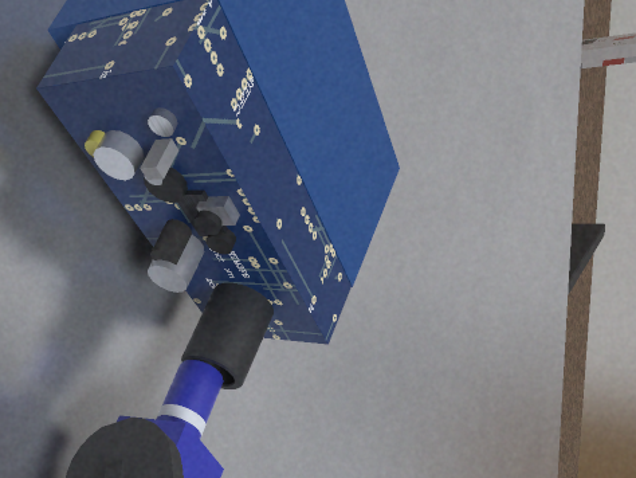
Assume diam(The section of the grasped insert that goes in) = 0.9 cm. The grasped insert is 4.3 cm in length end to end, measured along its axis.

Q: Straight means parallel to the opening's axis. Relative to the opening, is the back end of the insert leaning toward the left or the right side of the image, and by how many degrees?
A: Toward the right side, 2 degrees
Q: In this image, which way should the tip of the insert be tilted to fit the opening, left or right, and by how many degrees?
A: Right, 2 degrees
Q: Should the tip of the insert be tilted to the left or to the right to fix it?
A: The tip should be tilted to the right.
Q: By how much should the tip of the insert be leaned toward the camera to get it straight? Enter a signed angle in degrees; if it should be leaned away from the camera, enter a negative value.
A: 5°
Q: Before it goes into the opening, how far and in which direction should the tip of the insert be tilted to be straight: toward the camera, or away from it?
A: 5° toward the camera
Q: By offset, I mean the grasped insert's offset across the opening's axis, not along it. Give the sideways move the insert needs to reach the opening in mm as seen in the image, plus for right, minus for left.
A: +1.7 mm
